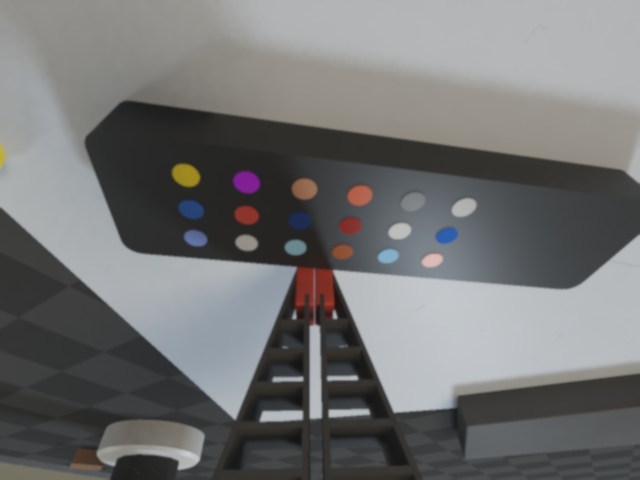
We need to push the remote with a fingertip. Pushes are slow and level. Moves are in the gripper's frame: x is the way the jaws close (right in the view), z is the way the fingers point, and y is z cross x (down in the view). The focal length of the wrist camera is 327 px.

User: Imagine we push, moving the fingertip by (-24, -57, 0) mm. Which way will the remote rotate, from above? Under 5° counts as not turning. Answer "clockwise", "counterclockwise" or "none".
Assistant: clockwise
